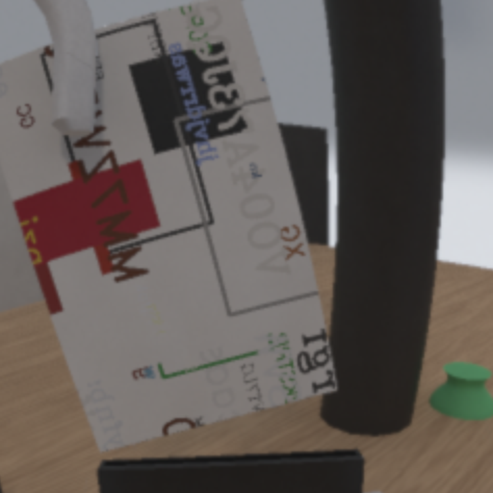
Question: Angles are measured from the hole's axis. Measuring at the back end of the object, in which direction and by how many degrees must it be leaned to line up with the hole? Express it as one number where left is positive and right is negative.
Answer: -11.6°
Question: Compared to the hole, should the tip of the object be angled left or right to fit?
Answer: Left.
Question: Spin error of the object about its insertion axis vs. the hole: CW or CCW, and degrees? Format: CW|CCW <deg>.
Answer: CCW 3.6
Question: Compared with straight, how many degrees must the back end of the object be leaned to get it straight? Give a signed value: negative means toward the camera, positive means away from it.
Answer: +6.1°
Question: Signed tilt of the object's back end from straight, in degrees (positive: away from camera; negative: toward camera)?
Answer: -6.1°
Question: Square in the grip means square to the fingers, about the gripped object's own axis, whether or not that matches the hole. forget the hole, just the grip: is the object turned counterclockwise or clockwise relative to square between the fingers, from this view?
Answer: clockwise
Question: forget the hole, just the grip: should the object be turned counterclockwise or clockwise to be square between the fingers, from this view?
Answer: counterclockwise
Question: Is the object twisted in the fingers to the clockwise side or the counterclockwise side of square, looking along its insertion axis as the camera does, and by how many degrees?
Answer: the clockwise side, 27.7 degrees
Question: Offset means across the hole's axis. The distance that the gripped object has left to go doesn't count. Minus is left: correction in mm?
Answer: 2 mm
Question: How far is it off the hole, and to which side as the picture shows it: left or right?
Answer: 2 mm to the left
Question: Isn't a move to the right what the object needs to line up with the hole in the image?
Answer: Yes
